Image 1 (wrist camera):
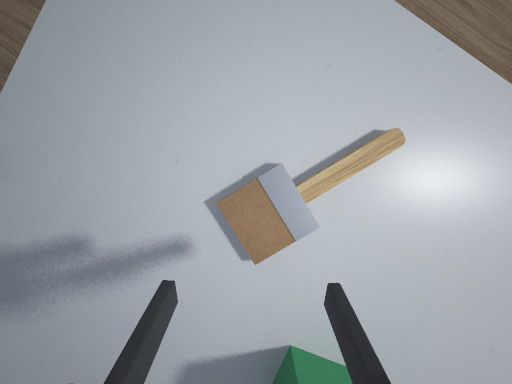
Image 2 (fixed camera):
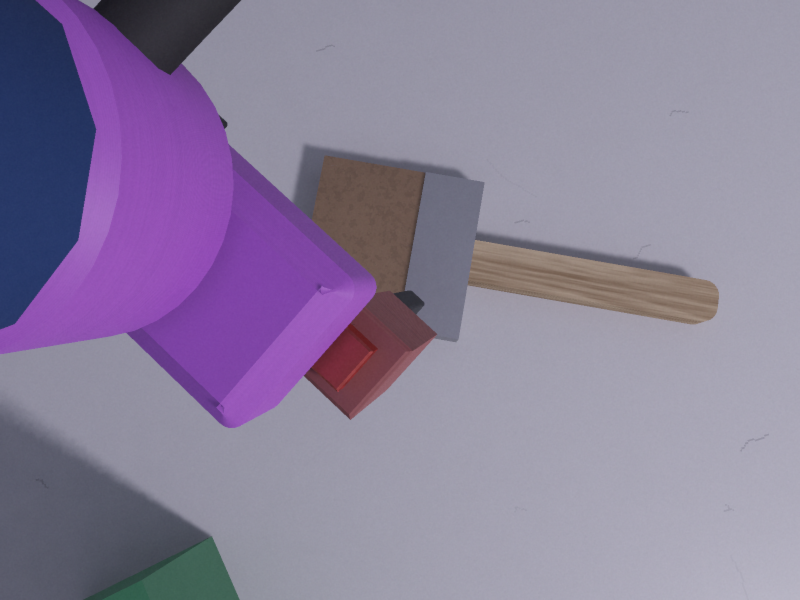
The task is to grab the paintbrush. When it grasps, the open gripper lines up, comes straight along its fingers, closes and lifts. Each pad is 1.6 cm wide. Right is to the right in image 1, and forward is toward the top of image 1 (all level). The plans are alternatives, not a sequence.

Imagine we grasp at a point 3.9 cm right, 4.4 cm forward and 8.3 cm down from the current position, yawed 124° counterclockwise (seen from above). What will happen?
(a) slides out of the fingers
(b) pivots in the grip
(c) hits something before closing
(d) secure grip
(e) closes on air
d

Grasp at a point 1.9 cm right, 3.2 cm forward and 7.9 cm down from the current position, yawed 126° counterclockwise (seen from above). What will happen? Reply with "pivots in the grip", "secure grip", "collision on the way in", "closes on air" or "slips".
secure grip

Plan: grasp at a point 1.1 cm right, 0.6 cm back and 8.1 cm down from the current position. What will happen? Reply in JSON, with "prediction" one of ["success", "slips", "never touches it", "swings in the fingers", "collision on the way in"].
{"prediction": "slips"}

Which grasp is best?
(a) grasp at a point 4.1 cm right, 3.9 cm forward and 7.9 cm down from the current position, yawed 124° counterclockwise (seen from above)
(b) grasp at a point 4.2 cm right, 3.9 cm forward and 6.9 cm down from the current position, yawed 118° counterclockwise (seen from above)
(a)

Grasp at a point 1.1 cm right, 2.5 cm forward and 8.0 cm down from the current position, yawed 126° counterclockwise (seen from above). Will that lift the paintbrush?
Yes

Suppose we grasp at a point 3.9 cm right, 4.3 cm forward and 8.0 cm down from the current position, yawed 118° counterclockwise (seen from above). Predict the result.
It's held firmly, and lifts cleanly.

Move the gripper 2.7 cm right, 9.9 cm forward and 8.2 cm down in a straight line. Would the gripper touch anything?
No
